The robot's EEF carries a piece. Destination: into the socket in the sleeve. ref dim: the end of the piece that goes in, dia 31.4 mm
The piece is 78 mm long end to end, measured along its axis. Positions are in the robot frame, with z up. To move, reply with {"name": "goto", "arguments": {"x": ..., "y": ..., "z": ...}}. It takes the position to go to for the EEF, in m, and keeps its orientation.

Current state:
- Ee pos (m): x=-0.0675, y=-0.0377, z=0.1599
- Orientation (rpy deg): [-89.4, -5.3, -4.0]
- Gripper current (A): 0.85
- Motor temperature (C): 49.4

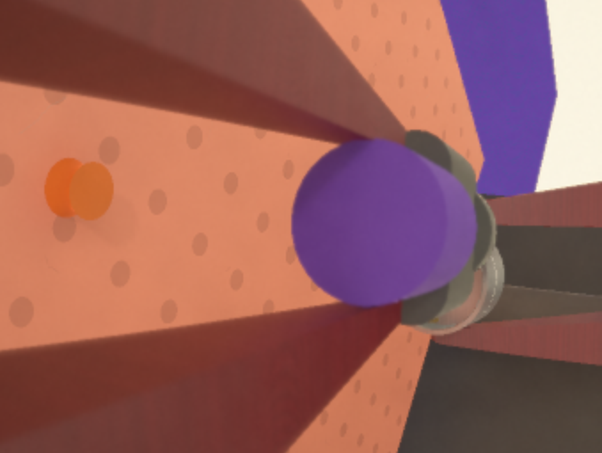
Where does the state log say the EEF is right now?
x=-0.0675, y=-0.0377, z=0.1599
